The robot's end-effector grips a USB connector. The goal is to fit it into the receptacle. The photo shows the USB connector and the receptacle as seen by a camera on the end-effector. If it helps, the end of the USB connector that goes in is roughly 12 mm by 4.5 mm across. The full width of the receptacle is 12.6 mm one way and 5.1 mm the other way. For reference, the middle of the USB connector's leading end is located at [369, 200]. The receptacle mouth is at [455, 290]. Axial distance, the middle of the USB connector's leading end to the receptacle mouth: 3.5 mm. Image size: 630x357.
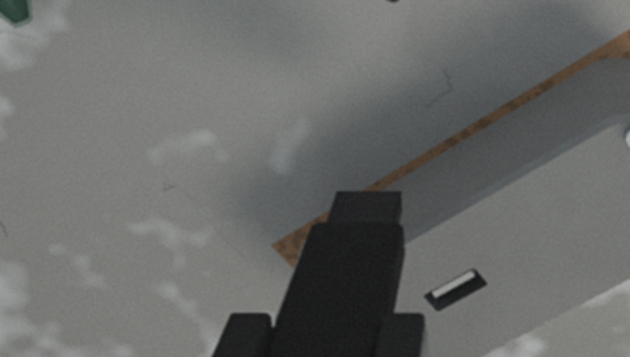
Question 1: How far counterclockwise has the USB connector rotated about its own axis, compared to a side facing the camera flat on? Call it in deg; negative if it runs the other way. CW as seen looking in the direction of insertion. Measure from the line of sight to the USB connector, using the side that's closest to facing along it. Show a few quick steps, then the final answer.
Across its tip, its midline runs from [337, 200] to [402, 200]
Square to the camera, that would run from [337, 192] to [401, 208]
So it's rolled about 17° counterclockwise
Answer: 17
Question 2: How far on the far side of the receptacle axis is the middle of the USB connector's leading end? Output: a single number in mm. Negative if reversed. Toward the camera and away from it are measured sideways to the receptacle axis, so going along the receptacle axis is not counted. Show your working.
Tip at [369, 200], receptacle at [455, 290]
Gap along the axis ≈ 3.5 mm
Pushed straight in, it lands at [372, 189]
Its miss has a component of 86.1 px to the near side
Scale that way ≈ 4.22 px/mm
Offset = 86.1 / 4.22 = 20.4 mm
Answer: -20.4
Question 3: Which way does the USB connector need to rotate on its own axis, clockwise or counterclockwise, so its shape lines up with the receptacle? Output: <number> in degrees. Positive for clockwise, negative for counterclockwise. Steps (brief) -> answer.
Across its tip, its midline runs from [337, 200] to [402, 200]
Matched to the receptacle, that would run from [344, 215] to [395, 184]
So it's rolled about 34° clockwise
Answer: -34
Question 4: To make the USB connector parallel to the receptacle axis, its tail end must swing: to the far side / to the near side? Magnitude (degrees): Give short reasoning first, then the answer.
Tip at [369, 200]
30 mm back along its center line: [339, 310]
If it were straight, that would be at [339, 310]
The difference has a component of 0.0 px to the far side
At about 5.12 px/mm, that's 0.0 / 5.12 = 0.0 mm
Its tail end leans asin(0.0 / 30) = 0° that way
Answer: 0°
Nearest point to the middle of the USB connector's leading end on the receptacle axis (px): [454, 301]
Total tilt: 0°
